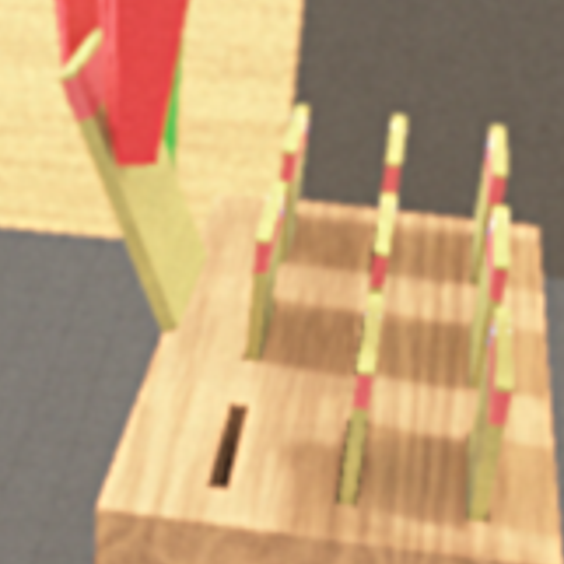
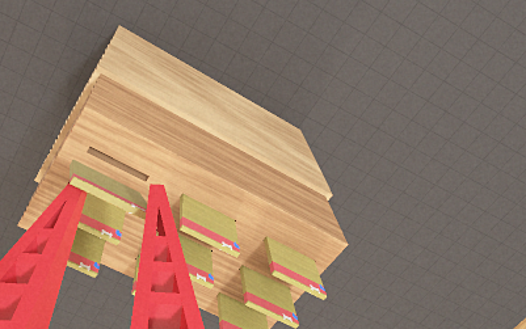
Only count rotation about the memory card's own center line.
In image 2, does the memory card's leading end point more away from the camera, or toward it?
away
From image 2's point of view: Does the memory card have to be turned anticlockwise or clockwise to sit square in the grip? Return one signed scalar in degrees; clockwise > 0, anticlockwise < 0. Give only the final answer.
-25
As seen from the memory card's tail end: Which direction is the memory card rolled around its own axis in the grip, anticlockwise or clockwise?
clockwise
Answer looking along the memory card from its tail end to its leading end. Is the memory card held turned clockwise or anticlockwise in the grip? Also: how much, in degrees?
clockwise, 25 degrees
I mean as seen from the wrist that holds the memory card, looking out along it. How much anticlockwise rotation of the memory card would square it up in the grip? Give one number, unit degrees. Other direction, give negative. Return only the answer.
25
